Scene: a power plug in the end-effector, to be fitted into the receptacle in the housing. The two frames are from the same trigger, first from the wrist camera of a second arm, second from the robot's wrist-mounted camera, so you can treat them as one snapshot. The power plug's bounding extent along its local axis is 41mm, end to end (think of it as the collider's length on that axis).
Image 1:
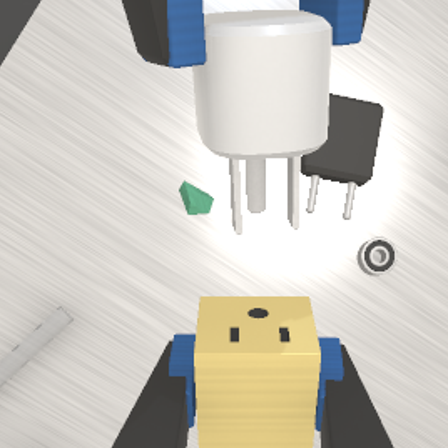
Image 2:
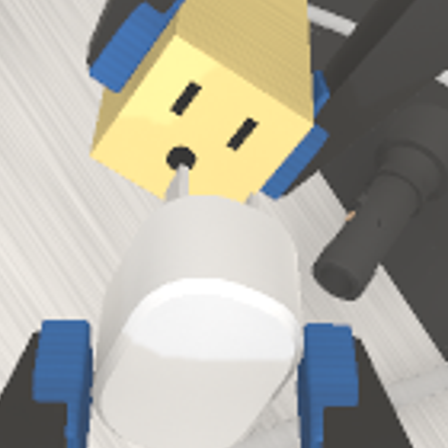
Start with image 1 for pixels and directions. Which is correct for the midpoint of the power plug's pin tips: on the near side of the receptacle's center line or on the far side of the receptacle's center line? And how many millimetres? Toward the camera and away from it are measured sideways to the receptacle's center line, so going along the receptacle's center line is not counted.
2.0 mm to the near side
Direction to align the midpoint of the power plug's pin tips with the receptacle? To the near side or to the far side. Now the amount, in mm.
2.0 mm to the far side
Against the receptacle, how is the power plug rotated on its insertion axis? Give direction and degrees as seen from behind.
Anticlockwise 9°
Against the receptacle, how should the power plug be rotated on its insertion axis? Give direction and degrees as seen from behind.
Clockwise 9°
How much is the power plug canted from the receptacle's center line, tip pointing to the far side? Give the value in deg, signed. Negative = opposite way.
0
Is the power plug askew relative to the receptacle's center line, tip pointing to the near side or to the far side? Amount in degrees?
0 deg
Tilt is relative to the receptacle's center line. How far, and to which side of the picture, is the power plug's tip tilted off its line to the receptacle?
2° to the right
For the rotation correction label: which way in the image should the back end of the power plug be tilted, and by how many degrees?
Right, 2°
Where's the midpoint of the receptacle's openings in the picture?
[258, 324]
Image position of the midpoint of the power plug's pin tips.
[261, 219]
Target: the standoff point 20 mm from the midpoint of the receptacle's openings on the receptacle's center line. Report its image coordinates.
[260, 252]
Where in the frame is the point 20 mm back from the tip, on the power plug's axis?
[259, 129]
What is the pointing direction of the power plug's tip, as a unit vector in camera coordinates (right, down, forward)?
[0.03, 0.82, 0.57]
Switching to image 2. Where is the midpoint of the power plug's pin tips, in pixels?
[198, 216]
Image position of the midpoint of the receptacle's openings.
[198, 136]
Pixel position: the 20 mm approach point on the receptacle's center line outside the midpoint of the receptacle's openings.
[193, 195]
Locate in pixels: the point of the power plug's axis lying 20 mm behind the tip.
[196, 290]
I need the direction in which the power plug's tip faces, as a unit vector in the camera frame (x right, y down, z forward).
[0.03, -0.69, 0.72]
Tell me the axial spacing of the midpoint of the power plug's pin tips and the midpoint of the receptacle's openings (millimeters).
29.2
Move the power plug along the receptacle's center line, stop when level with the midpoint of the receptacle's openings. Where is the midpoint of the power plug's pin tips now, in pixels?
[204, 129]
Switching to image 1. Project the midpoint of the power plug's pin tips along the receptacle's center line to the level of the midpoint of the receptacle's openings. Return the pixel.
[258, 328]
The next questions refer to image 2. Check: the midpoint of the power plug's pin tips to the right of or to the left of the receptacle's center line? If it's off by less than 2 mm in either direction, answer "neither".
neither
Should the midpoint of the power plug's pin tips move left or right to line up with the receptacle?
left
